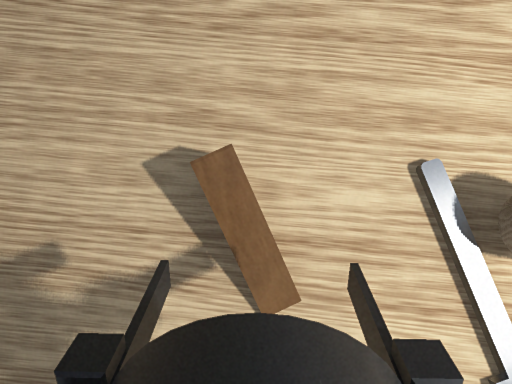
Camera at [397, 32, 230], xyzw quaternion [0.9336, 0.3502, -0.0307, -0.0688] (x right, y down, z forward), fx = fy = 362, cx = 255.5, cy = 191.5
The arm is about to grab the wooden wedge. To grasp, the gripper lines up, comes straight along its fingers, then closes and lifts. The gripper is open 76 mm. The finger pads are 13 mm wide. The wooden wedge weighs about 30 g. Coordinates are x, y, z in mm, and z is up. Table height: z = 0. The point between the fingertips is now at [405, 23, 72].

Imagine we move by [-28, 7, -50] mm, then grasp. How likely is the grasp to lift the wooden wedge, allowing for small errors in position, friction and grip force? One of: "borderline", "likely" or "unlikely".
unlikely

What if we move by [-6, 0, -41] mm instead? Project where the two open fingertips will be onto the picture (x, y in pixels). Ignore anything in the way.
[180, 259] and [320, 261]

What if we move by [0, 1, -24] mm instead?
[183, 267] and [337, 269]

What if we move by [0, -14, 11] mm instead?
[139, 300] and [332, 304]

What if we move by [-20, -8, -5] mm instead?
[128, 255] and [298, 257]
